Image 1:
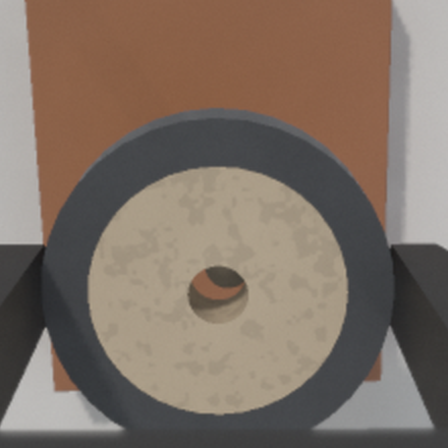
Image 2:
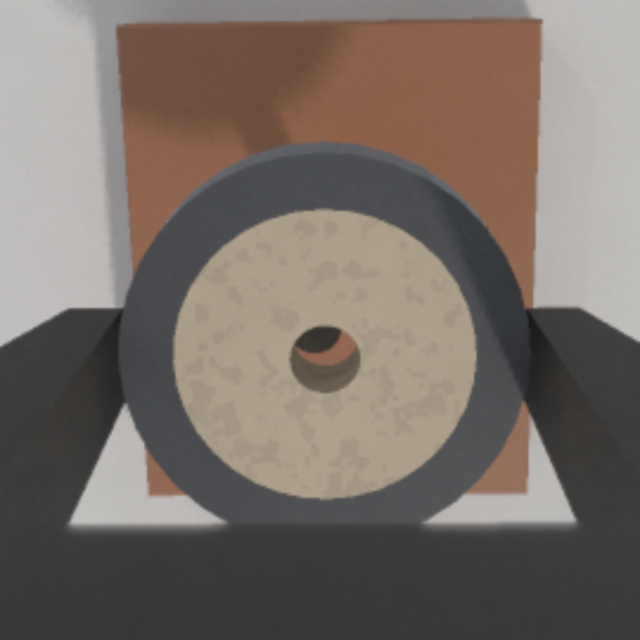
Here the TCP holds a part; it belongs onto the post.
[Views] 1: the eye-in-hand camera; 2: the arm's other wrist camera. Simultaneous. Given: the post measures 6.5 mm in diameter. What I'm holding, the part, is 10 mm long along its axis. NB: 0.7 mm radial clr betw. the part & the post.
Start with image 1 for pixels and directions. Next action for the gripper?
Shift the part 1.4 mm to the right. Then slide it straight on.
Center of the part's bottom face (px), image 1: (218, 272)
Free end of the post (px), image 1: (228, 266)
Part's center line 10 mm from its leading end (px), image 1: (218, 294)
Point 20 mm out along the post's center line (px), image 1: (234, 312)
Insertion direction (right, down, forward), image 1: [-0.05, -0.30, 0.95]
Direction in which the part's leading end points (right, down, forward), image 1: [-0.02, -0.30, 0.95]
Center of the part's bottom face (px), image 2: (325, 334)
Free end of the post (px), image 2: (314, 328)
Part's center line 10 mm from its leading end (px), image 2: (325, 359)
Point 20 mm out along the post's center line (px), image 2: (305, 379)
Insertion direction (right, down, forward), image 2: [0.02, -0.29, 0.96]
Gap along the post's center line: 2.8 mm
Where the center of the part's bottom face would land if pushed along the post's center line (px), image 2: (326, 327)
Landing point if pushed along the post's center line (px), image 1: (218, 267)
